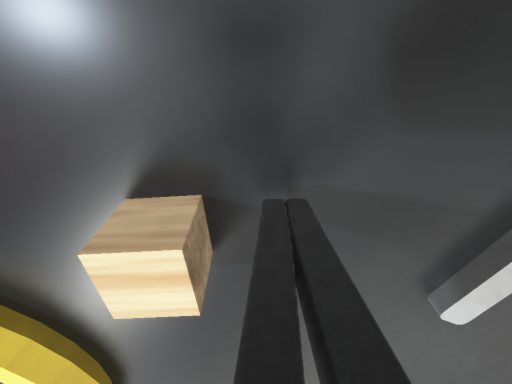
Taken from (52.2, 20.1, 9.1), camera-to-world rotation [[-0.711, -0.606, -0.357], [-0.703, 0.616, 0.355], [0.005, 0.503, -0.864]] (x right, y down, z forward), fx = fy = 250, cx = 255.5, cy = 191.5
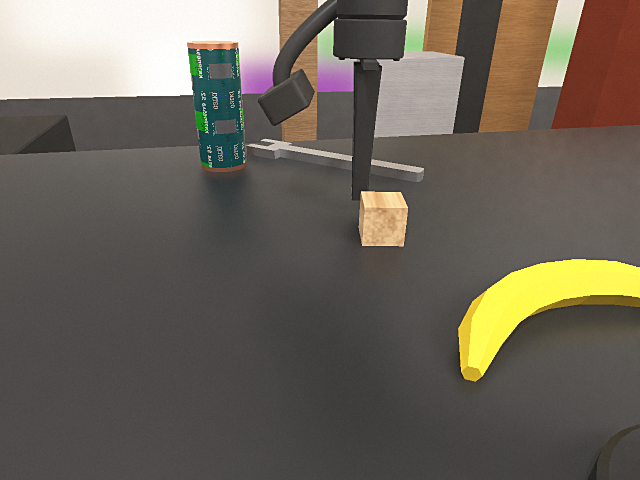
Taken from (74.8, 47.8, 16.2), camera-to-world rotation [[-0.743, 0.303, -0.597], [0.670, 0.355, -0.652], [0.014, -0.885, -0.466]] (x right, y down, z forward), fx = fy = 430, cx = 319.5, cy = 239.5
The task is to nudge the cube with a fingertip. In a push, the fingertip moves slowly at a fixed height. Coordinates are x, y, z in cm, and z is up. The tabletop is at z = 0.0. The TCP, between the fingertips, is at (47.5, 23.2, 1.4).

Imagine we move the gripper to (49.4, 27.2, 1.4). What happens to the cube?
It slides along with almost no turn.

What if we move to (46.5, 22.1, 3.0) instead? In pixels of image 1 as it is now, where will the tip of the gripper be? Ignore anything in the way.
(335, 241)

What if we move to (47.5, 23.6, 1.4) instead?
(276, 221)
